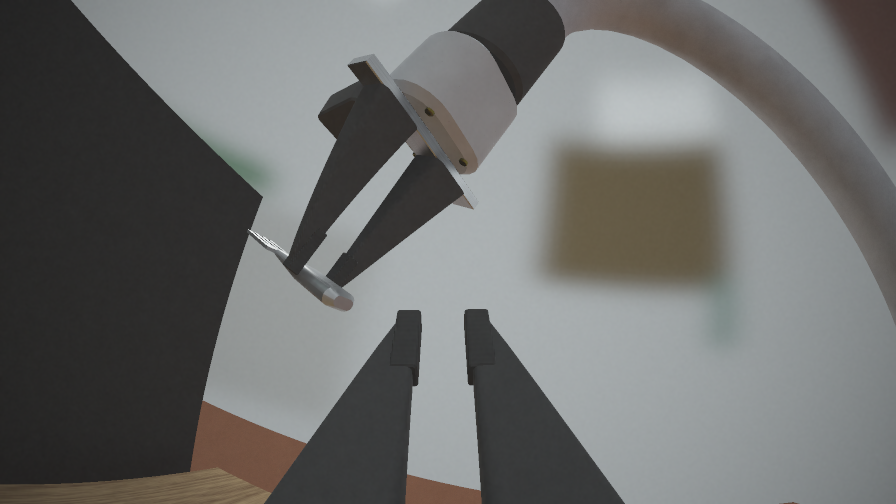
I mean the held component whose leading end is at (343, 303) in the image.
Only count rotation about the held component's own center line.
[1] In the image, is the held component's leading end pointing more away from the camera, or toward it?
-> toward

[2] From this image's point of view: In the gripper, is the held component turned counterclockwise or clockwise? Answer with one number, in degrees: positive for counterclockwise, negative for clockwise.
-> 12

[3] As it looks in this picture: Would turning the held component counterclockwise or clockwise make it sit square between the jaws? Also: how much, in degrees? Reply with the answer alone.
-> 12° clockwise

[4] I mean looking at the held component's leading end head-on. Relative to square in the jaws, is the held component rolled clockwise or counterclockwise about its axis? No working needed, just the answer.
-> counterclockwise
